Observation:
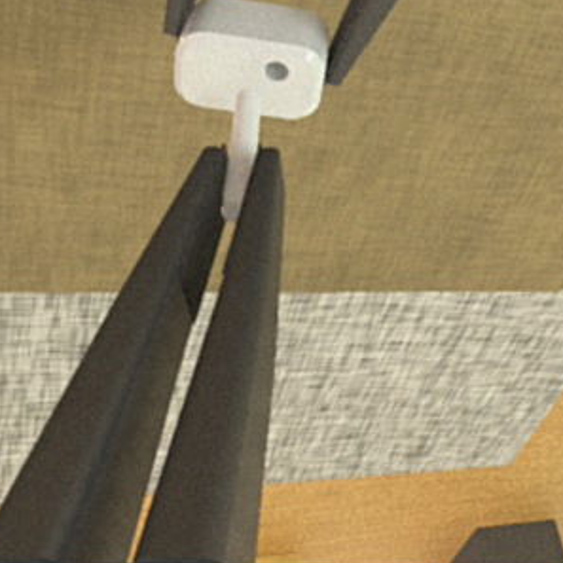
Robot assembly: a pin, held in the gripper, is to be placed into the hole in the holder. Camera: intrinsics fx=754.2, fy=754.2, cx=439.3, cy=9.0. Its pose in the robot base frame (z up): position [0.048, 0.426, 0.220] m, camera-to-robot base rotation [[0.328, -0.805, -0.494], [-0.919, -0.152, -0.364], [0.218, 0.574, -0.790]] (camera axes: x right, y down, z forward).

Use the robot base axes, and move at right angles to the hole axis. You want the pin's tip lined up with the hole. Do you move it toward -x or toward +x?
+x
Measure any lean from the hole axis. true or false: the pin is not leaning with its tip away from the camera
false
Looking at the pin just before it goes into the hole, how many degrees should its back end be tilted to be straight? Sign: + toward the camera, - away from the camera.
-3.5°
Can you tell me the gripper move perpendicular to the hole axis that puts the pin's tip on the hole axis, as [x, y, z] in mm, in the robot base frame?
[4.1, -4.3, 0.8]
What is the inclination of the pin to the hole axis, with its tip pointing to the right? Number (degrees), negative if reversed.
-5.2
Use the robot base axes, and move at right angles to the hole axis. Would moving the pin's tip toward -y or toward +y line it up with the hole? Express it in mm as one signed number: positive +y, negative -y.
-4.3
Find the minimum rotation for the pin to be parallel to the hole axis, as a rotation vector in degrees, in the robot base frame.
[-5, -4, 1]
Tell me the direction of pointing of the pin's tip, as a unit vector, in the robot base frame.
[-0.06, -0.09, -0.99]
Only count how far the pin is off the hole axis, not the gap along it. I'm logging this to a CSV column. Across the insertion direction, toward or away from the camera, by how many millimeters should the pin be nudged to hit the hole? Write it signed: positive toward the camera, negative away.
4.0
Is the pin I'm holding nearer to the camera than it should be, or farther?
It's farther than it should be.
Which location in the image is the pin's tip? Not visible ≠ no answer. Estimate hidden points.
(248, 97)
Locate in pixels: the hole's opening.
(276, 72)
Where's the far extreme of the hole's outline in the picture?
(273, 81)
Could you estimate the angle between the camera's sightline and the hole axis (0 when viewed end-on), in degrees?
38.1°
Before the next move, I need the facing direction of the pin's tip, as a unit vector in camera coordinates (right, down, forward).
[-0.15, -0.51, 0.85]
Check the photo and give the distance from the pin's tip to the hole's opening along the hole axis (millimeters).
5.6 mm
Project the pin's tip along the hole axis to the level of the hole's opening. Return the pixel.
(252, 81)
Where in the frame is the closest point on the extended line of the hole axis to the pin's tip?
(272, 88)
